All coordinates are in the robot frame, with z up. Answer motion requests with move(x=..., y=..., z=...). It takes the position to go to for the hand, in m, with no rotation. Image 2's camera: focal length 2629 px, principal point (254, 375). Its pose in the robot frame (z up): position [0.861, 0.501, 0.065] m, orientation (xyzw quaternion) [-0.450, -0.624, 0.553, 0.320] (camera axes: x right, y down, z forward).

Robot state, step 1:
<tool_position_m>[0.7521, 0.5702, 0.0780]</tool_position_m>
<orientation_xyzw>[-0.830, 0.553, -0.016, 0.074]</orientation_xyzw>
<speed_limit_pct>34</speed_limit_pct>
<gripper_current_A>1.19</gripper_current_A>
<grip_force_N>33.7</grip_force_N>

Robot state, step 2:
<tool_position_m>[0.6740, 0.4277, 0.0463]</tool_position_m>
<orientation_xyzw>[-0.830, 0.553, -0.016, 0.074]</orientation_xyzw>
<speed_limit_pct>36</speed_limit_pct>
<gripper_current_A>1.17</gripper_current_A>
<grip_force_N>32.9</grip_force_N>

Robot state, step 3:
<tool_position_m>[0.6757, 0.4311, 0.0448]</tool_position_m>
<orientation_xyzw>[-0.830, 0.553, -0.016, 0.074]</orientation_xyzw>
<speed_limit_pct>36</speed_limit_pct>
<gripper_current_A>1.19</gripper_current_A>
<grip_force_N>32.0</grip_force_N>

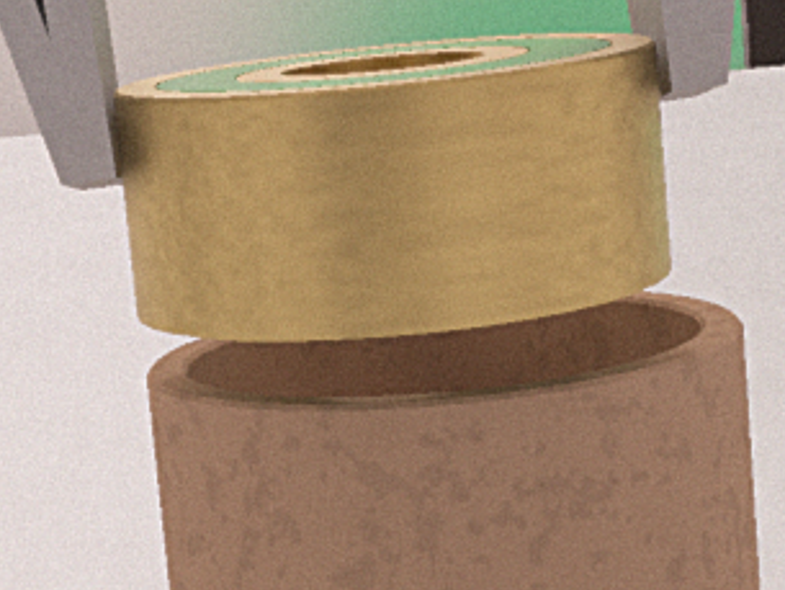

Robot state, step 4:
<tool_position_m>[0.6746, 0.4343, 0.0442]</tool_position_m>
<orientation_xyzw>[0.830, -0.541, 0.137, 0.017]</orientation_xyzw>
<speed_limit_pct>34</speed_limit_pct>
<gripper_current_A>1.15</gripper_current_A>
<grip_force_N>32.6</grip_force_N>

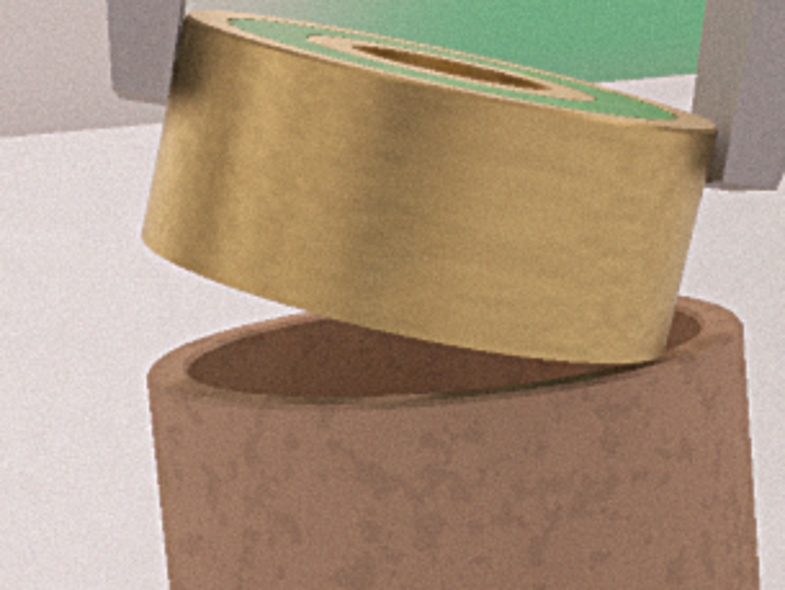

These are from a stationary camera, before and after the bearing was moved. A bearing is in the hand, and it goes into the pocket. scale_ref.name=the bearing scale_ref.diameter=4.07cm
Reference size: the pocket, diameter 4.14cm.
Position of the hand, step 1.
[0.7521, 0.5702, 0.0780]

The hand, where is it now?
[0.6746, 0.4343, 0.0442]
